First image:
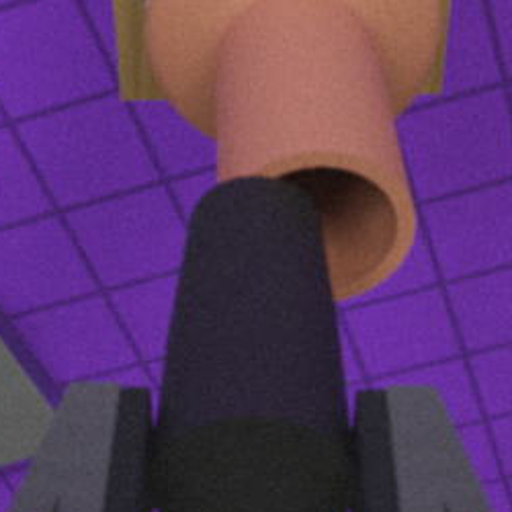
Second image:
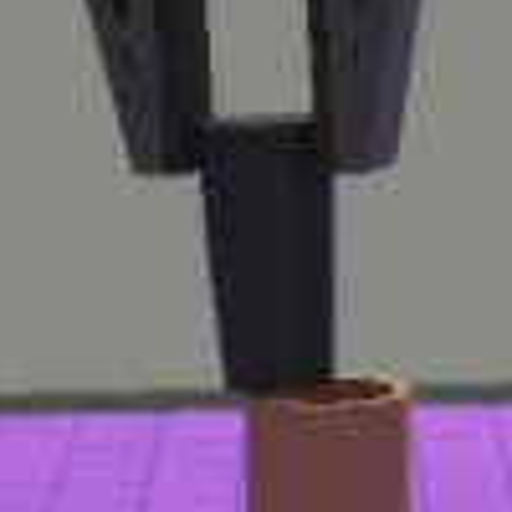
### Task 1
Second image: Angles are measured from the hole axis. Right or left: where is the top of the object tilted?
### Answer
left
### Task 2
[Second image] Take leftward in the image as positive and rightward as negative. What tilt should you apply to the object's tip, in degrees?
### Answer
2°
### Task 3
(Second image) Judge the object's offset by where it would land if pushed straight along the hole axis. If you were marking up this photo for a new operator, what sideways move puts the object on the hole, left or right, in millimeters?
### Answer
Right, 5.5 mm
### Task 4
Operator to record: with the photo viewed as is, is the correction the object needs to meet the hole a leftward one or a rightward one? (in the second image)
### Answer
Rightward
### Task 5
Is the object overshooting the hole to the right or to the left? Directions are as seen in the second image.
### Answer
left
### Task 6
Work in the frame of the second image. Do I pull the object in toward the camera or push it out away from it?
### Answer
Pull it in toward the camera, 2.7 mm.
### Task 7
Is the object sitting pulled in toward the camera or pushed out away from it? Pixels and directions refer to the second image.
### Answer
Pushed out away from the camera, 2.7 mm.
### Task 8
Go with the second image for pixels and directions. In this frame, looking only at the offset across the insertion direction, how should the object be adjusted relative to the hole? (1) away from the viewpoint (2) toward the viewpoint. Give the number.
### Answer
2
